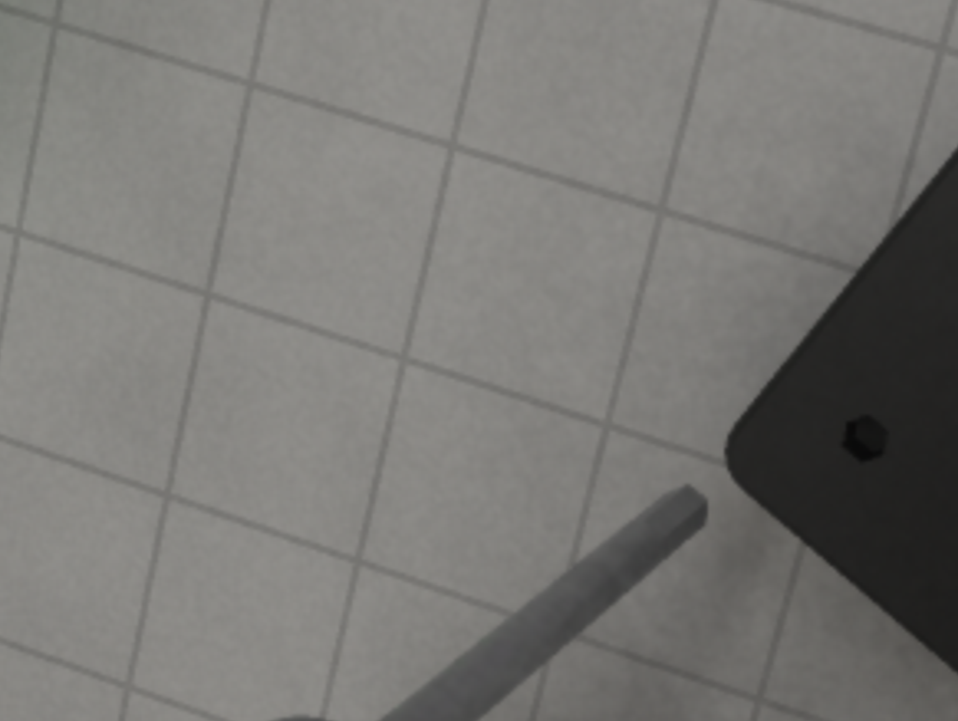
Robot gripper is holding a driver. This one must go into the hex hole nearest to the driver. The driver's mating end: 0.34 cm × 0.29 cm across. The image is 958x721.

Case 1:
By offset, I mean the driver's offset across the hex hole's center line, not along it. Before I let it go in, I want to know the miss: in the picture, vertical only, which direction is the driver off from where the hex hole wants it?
Up
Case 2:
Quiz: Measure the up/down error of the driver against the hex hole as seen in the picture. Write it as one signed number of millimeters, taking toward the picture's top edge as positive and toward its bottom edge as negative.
+2 mm
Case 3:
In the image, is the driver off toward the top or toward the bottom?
Top
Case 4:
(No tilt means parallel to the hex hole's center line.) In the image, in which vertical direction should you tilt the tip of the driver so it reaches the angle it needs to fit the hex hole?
Down
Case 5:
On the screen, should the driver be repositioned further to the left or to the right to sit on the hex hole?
It should be repositioned further to the right.
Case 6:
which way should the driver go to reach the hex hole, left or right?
right
